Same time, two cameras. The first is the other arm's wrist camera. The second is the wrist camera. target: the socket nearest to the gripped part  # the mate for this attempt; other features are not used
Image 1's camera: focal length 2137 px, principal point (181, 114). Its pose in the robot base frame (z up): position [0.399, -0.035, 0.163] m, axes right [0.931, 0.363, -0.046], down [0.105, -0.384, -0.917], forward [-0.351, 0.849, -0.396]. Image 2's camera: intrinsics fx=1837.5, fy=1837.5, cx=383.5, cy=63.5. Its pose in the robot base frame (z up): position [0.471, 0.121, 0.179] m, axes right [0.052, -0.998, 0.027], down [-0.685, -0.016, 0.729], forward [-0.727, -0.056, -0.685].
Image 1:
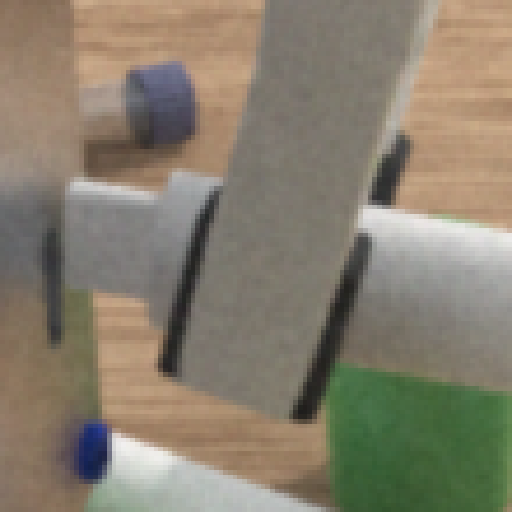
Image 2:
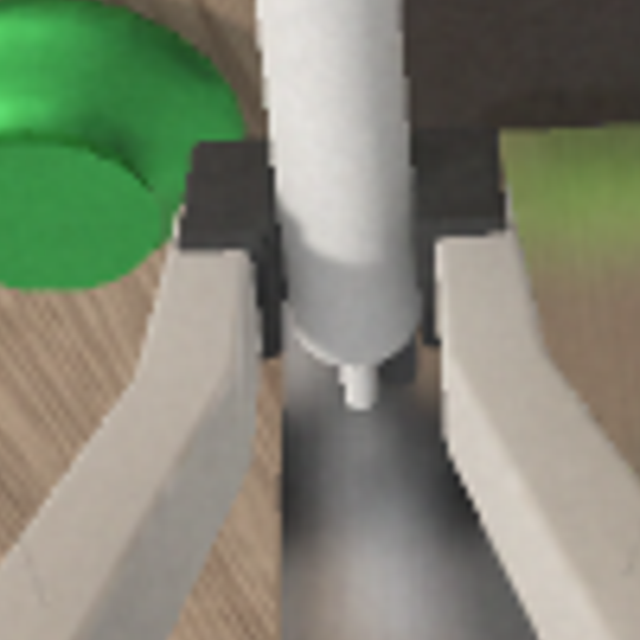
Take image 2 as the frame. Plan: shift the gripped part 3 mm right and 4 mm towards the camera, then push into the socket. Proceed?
No. That move goes the wrong way. Tilt the gripped part's rear end 6° towards the camera, pivoting on its tip. Shift the gripped part 3 mm right and 4 mm away from the camera. Then guide it straight in.
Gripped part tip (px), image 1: (68, 232)
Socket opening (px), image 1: (52, 288)
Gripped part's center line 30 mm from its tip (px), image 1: (415, 295)
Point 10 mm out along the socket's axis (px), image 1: (166, 298)
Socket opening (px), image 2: (394, 336)
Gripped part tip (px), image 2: (360, 368)
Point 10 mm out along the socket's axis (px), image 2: (388, 273)
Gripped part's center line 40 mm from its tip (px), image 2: (331, 39)
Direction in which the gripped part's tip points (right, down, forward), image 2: [0.05, 0.75, 0.65]
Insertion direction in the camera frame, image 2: [0.06, 0.68, 0.73]
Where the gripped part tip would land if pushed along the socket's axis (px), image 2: (361, 372)
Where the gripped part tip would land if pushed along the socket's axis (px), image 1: (61, 232)
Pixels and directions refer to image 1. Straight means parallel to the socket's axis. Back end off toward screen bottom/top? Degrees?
Toward screen bottom, 6°
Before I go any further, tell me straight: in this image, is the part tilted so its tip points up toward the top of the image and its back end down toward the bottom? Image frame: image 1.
Yes
